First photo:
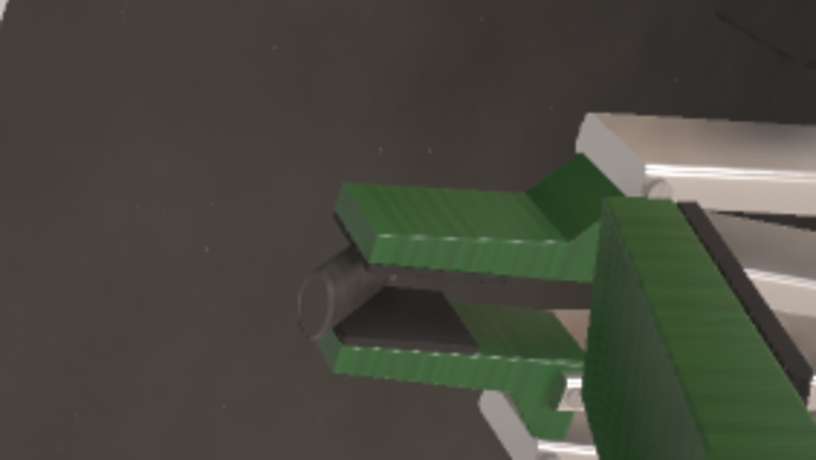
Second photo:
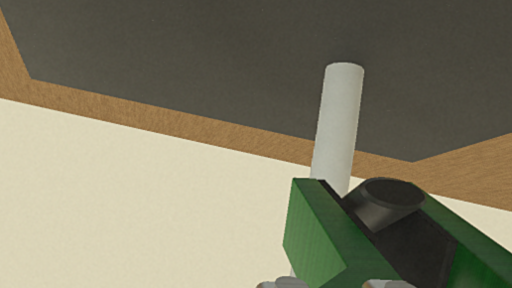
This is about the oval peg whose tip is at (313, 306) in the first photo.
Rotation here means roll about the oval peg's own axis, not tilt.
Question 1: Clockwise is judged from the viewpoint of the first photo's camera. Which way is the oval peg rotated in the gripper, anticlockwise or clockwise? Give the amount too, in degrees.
anticlockwise, 7.5°
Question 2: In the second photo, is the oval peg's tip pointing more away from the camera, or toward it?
away
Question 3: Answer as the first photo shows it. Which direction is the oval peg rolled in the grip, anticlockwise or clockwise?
anticlockwise
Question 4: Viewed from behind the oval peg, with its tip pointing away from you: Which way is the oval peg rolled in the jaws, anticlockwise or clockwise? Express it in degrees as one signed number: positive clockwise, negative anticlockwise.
7.5
